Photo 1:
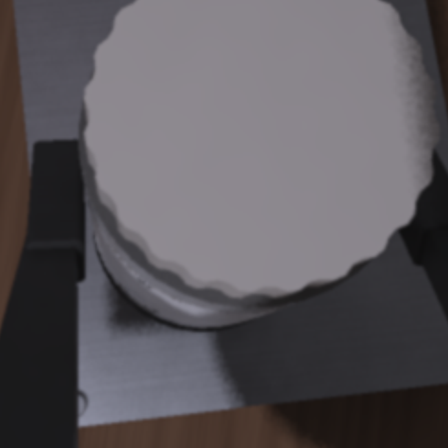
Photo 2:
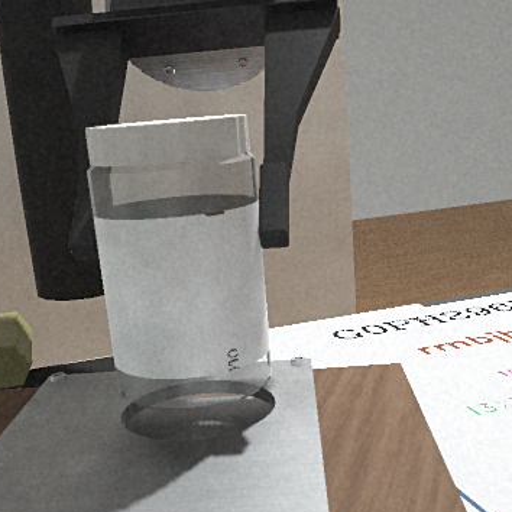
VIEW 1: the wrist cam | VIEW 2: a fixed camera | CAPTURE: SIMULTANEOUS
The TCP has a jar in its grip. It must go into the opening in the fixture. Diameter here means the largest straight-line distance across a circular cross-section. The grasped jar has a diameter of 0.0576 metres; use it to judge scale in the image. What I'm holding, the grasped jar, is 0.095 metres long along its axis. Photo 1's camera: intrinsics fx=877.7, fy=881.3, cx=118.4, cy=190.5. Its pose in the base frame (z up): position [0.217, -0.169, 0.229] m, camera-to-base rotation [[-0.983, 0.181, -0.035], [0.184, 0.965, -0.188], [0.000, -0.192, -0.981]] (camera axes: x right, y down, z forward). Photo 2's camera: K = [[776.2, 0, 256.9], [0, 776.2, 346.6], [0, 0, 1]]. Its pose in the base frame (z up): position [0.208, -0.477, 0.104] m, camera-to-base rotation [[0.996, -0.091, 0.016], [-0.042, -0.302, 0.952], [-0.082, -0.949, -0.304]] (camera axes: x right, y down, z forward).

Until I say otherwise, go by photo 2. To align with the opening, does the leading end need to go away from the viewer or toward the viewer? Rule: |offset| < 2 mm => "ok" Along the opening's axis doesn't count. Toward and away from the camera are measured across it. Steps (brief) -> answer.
Leading end at [196, 383], opening at [198, 407]
Gap along the axis ≈ 10.0 mm
Pushed straight in, it lands at [198, 407]
Its miss has a component of 0.3 px toward the viewer
Scale that way ≈ 0.97 px/mm
Offset = 0.3 / 0.97 = 0.3 mm
So: ok
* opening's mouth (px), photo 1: [200, 222]
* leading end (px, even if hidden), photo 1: [203, 215]
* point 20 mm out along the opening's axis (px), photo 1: [207, 209]
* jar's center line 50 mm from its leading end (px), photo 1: [226, 175]
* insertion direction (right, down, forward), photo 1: [0.00, 0.19, 0.98]
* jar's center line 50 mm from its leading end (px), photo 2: [181, 252]
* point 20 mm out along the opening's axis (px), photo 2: [193, 357]
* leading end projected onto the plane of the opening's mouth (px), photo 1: [200, 221]
